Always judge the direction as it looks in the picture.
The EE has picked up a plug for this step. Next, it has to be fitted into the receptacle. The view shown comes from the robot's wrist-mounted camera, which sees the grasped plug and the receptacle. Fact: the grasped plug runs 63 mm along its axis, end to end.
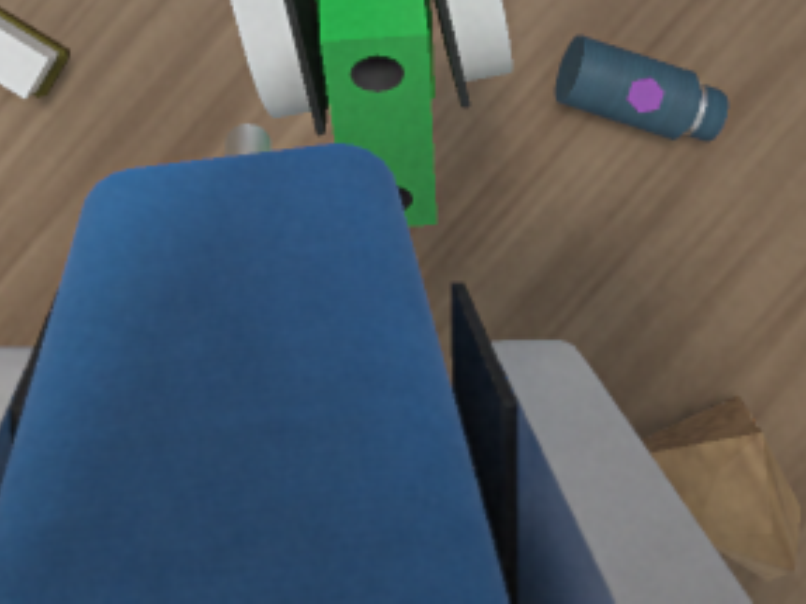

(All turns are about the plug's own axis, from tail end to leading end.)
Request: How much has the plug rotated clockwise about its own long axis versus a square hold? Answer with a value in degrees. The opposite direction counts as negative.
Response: -7
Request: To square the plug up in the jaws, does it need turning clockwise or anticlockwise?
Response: Clockwise
